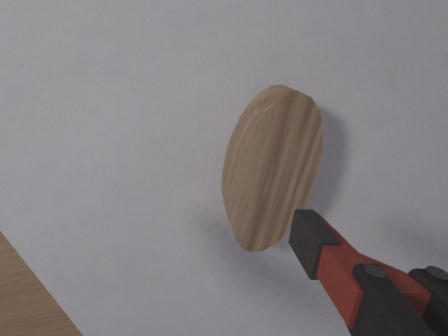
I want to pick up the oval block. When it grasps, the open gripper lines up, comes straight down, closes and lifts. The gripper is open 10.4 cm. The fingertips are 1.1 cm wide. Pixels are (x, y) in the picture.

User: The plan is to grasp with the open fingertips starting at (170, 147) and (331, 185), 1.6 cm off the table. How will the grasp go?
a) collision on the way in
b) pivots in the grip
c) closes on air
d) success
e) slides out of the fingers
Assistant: d
